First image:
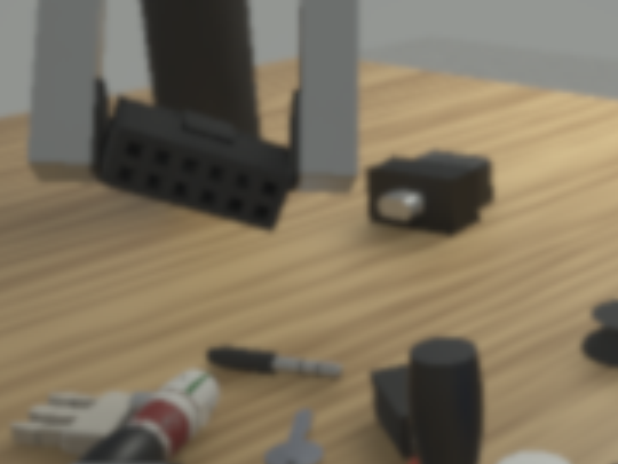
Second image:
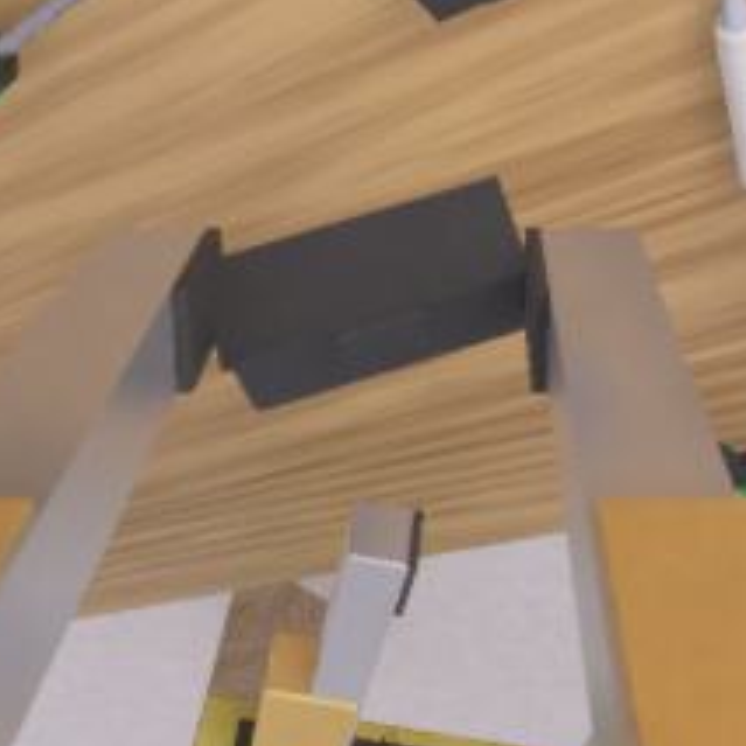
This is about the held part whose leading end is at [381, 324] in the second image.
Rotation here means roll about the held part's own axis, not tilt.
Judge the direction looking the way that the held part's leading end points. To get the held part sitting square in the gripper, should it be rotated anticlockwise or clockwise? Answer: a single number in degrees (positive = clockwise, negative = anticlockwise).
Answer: 17
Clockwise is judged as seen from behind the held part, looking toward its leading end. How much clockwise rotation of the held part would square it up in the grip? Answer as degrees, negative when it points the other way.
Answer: 17
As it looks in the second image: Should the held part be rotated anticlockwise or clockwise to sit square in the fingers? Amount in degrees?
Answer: Clockwise, 17 degrees
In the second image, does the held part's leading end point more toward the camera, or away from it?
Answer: Away
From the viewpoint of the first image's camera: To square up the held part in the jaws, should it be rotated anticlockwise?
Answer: Yes
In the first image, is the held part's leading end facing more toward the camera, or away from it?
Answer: Toward
